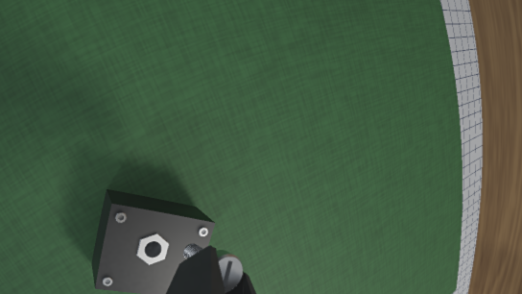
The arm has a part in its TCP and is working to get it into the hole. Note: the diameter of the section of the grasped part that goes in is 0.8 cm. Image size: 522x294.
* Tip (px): [191, 251]
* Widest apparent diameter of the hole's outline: 18 px
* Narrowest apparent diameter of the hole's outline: 16 px
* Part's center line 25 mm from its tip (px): [220, 270]
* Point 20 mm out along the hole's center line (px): [162, 266]
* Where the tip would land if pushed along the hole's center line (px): [176, 233]
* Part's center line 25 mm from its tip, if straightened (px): [211, 277]
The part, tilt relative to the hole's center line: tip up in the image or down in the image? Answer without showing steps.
Down
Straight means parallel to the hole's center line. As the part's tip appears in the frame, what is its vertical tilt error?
Tip tilted down
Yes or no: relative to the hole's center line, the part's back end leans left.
No
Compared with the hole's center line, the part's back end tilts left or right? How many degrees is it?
Right, 9 deg
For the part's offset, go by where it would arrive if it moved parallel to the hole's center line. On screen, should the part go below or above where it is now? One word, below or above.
below
